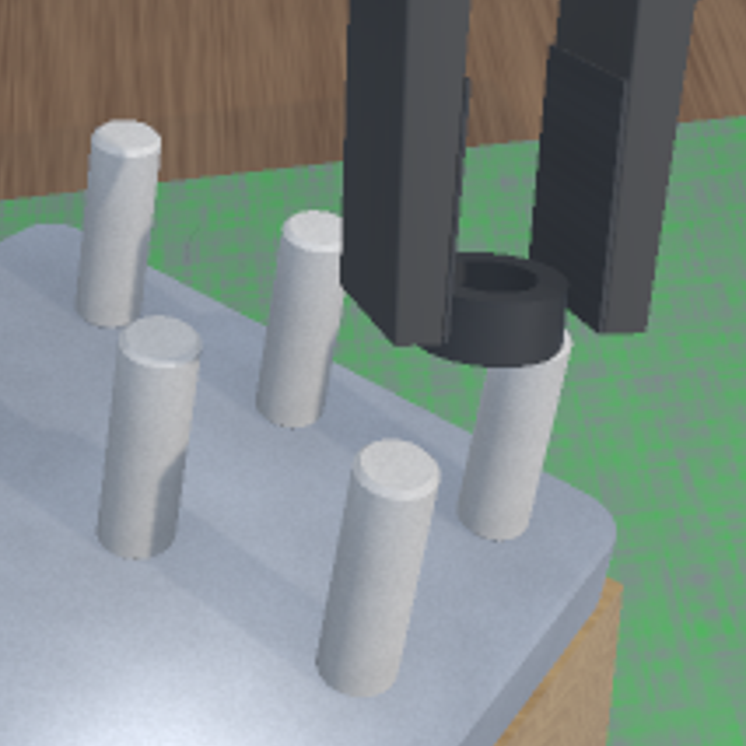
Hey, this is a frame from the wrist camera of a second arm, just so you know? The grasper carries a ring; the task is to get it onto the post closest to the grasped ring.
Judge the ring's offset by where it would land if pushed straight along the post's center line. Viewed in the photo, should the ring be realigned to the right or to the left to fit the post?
Left
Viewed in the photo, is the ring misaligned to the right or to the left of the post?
Right
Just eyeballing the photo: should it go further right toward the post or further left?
It should go further left.
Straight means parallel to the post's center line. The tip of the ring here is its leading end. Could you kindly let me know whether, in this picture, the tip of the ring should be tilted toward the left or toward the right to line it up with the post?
The tip should be tilted toward the left.
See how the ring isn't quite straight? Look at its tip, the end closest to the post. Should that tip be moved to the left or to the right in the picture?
Left
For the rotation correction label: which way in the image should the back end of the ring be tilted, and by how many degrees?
Right, 7°
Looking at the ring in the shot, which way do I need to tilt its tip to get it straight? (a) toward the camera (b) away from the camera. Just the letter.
b
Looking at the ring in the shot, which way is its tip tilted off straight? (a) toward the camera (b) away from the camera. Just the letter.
a
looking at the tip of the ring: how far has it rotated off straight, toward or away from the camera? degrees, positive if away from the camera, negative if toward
-15°
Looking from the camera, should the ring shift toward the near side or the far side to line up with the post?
Far side
